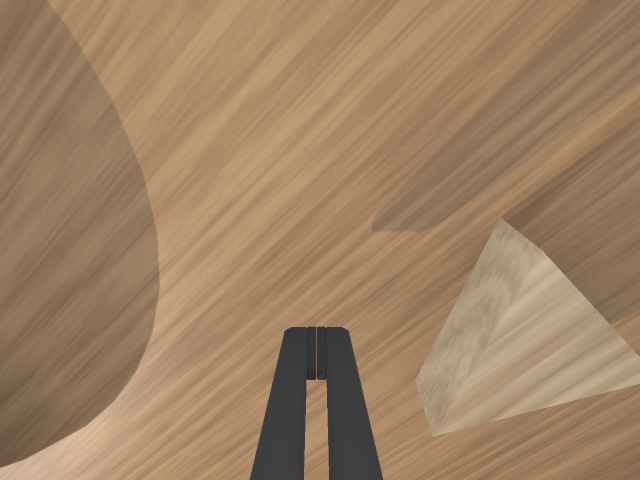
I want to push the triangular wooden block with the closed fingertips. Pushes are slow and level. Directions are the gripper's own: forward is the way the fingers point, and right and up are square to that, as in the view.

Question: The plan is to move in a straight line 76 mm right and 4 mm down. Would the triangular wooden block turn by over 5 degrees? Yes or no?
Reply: Yes
